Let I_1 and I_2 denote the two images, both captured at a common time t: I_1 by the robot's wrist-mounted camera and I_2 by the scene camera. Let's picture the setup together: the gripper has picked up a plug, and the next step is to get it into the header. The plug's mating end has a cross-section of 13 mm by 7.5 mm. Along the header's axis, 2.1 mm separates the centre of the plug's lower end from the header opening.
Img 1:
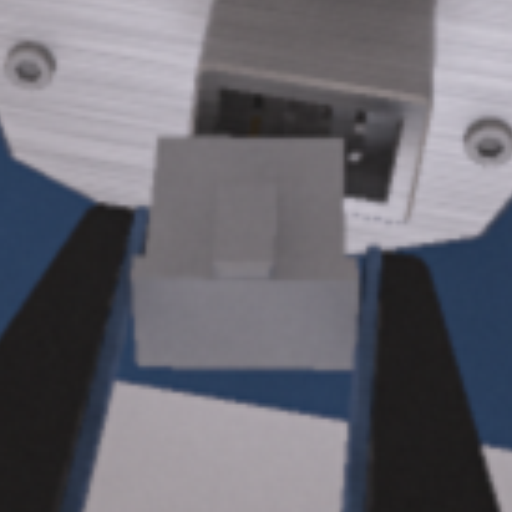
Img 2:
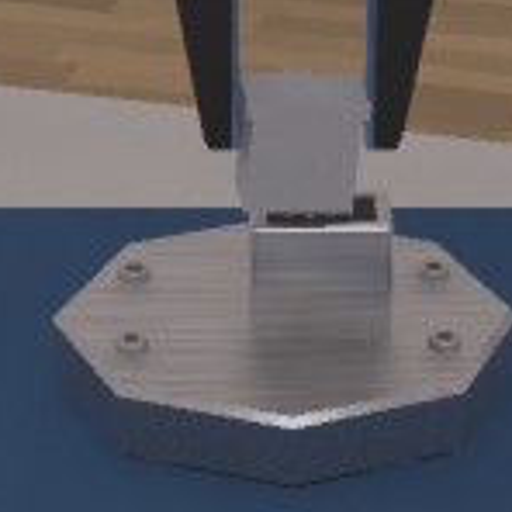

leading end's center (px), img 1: [251, 175]
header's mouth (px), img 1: [304, 146]
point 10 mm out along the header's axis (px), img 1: [292, 233]
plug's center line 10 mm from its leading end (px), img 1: [247, 274]
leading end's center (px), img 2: [292, 199]
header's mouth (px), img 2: [320, 208]
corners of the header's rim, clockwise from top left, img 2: [264, 195], [374, 195], [377, 222], [266, 222]
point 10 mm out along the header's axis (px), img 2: [321, 131]
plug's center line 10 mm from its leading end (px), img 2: [300, 124]
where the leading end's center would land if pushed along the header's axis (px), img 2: [292, 215]
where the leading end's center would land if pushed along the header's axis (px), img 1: [254, 158]
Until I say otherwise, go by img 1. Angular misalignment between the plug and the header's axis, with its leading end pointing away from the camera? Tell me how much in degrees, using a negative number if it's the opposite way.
-4
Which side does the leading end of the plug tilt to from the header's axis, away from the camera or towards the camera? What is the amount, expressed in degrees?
towards, 4°
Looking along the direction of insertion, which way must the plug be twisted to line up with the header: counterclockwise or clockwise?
clockwise
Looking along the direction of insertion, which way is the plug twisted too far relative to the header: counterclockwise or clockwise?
counterclockwise
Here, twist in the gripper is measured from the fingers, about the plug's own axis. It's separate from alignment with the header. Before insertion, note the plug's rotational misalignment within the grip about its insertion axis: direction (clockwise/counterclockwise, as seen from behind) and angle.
Counterclockwise, 8°
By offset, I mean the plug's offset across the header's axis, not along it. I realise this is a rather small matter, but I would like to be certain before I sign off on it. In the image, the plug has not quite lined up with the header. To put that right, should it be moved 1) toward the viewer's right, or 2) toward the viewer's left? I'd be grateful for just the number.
1
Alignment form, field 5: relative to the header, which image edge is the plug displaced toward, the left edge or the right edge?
Left edge
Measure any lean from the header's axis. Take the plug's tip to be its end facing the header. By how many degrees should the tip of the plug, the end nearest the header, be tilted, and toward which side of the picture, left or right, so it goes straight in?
5° to the right
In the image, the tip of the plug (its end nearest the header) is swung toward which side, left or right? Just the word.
left
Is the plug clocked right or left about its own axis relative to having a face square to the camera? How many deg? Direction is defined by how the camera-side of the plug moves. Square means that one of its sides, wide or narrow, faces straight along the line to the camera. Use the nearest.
left, 3°
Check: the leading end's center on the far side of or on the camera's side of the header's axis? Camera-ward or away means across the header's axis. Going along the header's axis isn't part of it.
far side
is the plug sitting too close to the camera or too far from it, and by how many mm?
too far from the camera, 1.7 mm
